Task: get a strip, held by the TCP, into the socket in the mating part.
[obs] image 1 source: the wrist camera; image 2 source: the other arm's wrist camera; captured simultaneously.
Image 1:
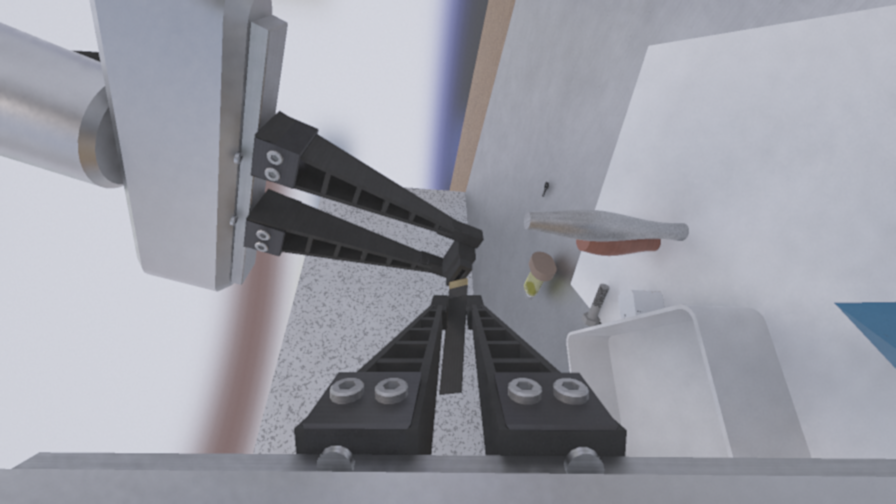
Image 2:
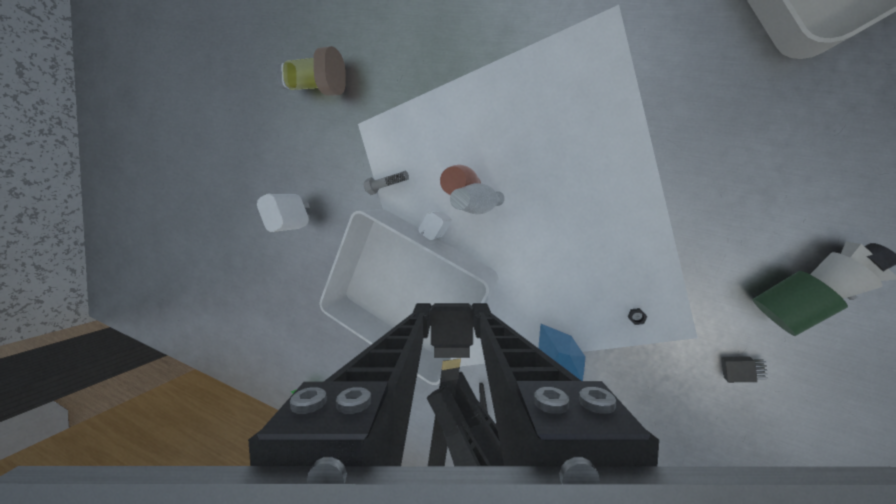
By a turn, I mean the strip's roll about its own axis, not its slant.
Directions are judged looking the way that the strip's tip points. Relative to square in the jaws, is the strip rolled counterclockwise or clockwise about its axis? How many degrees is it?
Counterclockwise, 27.2 degrees
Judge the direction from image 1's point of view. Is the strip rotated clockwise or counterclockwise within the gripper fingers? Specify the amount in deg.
Counterclockwise, 27.2 degrees
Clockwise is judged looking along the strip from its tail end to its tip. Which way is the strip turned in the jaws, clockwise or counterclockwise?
Counterclockwise
